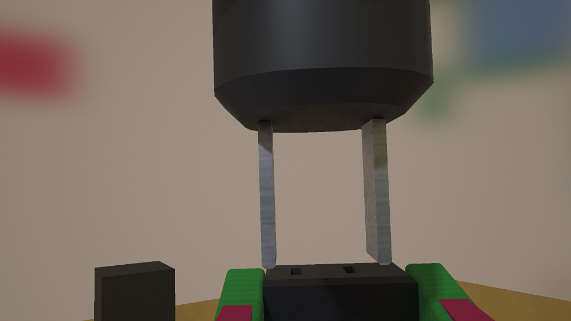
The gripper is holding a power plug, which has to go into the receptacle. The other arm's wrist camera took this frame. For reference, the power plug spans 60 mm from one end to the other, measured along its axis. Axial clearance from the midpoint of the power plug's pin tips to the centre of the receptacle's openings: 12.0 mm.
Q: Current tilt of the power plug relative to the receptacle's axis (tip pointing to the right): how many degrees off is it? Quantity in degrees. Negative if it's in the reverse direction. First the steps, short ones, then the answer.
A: Tip at (324, 261)
20 mm back along its center line: (318, 92)
If it were straight, that would be at (318, 92)
The difference has a component of 0.7 px to the left
At about 8.43 px/mm, that's 0.7 / 8.43 = 0.1 mm
Its rear end leans asin(0.1 / 20) = 0° that way
So: 0

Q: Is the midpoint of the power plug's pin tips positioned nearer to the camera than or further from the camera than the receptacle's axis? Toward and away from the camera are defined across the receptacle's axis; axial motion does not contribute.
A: nearer

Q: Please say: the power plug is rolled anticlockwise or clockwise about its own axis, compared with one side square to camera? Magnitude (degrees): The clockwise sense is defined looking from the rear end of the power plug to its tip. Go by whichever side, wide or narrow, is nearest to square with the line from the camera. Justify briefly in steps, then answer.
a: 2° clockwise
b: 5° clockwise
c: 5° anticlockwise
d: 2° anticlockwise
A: Across its tip, its midline runs from (263, 263) to (385, 259)
Square to the camera, that would run from (263, 262) to (386, 261)
So it's rolled about 5° anticlockwise
So: c
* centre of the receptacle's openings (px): (322, 270)
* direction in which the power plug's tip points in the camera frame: [0.03, 1.00, -0.05]
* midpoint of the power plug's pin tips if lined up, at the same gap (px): (321, 219)
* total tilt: 0°
